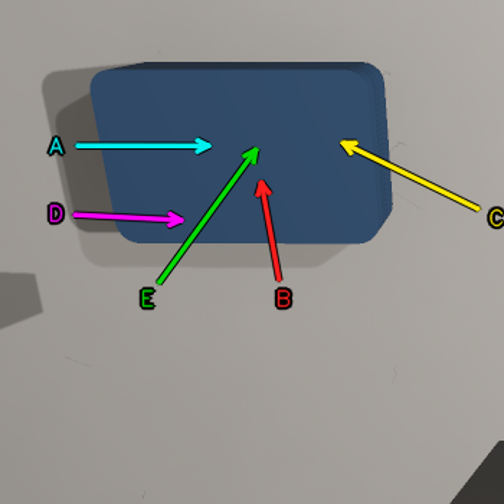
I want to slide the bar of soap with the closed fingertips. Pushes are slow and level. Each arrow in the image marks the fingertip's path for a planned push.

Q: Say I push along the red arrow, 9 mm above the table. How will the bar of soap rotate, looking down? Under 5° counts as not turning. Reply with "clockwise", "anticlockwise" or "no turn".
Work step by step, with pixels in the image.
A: The push goes from (279, 279) to (261, 182).
In the image, it goes mostly up.
The center of mass is at (252, 152). Projected to the push's height, it's at (255, 149).
The push's line passes through the center of mass.
Pushing up, through the center of mass, slides it with almost no turn.
Answer: no turn
